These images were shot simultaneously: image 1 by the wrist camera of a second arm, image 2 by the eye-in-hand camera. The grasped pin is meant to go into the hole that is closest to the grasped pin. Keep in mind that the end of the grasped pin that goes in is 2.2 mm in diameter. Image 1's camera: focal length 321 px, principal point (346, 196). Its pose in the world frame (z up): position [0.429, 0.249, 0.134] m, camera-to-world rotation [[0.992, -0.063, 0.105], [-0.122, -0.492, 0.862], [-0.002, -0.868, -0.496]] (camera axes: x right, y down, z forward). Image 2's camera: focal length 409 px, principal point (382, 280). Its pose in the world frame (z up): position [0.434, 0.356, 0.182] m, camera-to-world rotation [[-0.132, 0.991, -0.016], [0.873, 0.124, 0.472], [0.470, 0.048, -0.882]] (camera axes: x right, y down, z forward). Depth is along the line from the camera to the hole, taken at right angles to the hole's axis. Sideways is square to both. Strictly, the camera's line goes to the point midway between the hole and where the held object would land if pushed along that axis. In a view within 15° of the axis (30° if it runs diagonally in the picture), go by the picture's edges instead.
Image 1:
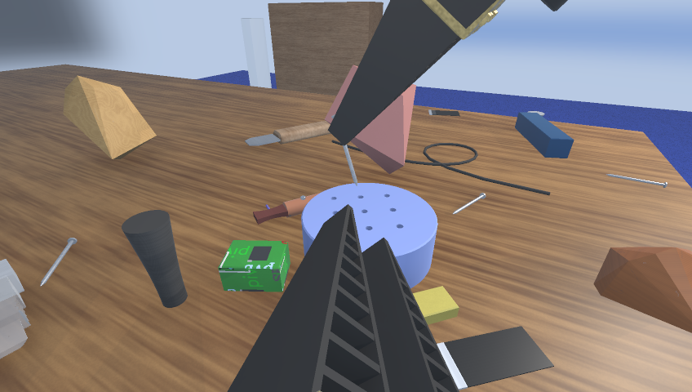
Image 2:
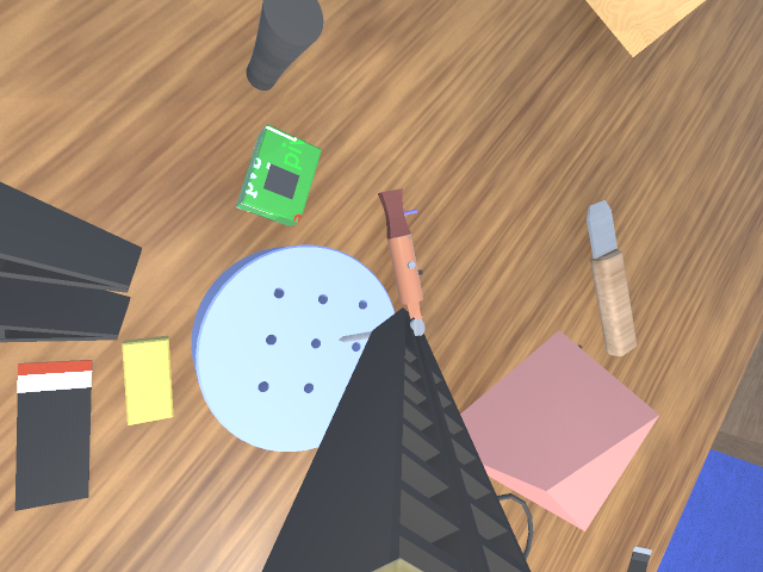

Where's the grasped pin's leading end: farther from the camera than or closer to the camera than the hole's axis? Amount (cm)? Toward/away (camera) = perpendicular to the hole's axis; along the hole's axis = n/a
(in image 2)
Farther, 0.1 cm

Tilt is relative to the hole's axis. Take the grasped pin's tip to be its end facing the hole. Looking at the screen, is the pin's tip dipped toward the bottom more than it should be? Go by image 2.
Yes

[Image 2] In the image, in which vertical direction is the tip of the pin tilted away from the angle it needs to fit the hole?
Down

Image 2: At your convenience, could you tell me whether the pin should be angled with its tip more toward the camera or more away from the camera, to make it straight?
Away

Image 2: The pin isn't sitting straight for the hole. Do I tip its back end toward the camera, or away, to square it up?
Toward
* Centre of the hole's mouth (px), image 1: (364, 211)
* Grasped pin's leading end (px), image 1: (356, 186)
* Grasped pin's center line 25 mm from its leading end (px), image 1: (345, 146)
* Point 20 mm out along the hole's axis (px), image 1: (365, 182)
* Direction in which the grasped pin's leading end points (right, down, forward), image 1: [0.28, 0.88, 0.38]
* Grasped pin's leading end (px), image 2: (339, 340)
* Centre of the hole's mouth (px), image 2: (316, 343)
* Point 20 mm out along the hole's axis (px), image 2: (334, 353)
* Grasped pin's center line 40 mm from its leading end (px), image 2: (411, 328)
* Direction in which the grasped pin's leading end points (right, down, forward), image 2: [-0.60, 0.20, 0.77]
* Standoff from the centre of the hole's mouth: 1.7 cm
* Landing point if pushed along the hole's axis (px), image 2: (323, 332)
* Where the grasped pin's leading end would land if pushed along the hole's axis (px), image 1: (356, 209)

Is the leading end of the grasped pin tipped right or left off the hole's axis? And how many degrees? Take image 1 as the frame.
Right, 16 degrees

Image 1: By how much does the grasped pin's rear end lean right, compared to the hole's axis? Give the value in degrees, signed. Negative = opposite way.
-16

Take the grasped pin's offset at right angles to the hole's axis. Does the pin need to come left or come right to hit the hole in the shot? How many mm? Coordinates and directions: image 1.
Right, 5 mm

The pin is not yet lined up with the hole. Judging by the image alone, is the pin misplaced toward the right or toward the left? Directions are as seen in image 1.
Toward the left
